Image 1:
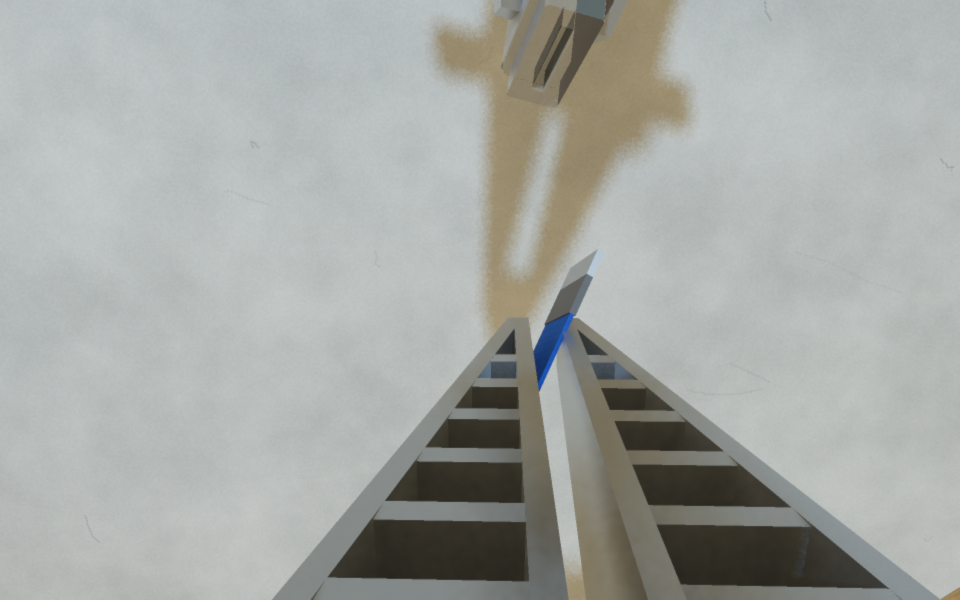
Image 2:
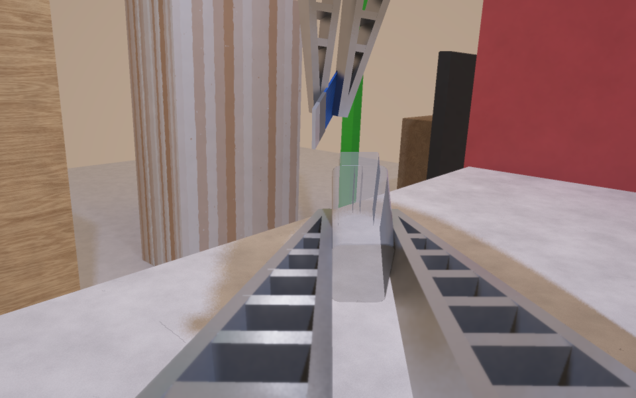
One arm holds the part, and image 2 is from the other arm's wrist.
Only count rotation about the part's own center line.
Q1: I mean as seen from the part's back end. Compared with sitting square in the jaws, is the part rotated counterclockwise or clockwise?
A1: clockwise
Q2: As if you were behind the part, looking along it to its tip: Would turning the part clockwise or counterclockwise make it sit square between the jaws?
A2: counterclockwise
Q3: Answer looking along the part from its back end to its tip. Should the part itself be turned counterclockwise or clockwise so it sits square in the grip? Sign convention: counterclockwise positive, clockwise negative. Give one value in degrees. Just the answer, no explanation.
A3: 12.6
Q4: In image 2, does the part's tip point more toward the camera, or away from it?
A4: toward
